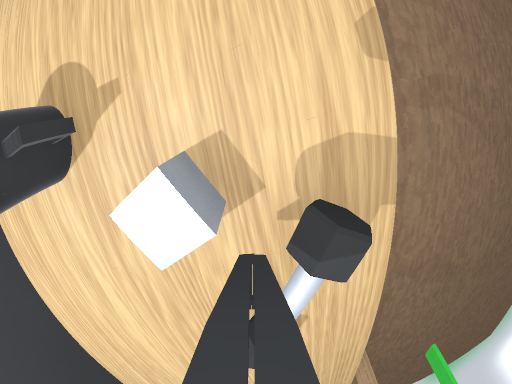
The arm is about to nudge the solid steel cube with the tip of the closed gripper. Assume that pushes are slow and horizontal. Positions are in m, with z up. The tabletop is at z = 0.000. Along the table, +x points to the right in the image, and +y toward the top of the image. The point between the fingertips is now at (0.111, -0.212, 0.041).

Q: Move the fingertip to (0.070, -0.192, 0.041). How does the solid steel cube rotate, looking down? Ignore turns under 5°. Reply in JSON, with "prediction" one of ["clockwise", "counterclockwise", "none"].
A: {"prediction": "none"}
